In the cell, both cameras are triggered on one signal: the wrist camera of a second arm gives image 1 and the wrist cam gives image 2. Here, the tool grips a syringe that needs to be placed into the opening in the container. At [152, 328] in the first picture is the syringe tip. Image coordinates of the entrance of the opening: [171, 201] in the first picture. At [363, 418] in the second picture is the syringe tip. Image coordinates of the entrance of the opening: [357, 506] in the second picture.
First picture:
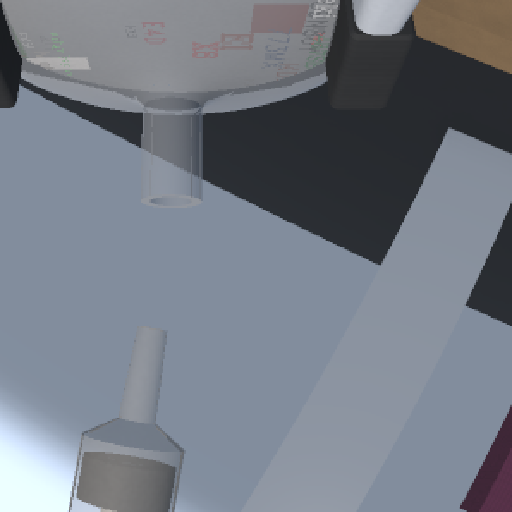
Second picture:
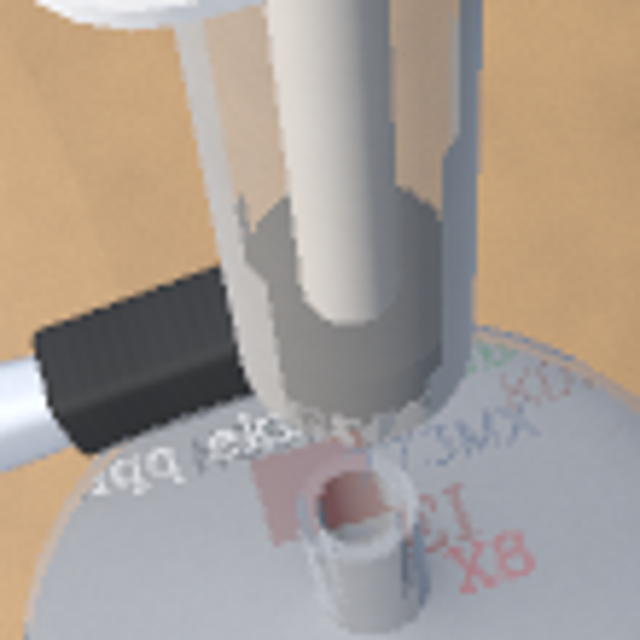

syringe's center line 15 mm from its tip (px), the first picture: [134, 437]
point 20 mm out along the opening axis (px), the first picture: [169, 347]
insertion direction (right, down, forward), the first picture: [0.00, -0.92, 0.40]
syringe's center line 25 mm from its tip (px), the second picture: [350, 273]
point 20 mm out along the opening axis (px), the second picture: [329, 374]
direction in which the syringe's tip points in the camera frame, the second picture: [0.01, 0.54, 0.84]
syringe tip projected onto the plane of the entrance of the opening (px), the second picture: [385, 530]
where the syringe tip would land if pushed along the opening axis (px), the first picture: [154, 203]
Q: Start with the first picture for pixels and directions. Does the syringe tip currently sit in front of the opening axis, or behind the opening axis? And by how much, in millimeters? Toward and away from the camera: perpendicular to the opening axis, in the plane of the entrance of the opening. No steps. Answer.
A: 1.4 mm behind
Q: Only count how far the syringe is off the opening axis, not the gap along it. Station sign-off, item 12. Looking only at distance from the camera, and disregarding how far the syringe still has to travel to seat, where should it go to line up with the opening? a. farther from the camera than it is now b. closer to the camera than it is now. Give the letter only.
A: b
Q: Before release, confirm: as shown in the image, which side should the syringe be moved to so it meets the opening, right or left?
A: Right
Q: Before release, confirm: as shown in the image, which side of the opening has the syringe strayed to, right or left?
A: Left
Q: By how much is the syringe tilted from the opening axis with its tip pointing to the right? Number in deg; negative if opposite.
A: 8.9
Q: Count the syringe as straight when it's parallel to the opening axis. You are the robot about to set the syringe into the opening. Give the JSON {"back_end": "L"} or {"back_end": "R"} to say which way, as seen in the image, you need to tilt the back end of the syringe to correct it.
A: {"back_end": "R"}
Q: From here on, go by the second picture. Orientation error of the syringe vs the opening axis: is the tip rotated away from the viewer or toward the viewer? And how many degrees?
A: 8.8 degrees away
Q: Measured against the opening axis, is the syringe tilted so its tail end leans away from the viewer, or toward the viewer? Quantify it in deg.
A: 8.8 degrees toward
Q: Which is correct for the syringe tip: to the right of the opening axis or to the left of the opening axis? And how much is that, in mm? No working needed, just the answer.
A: 1.6 mm right
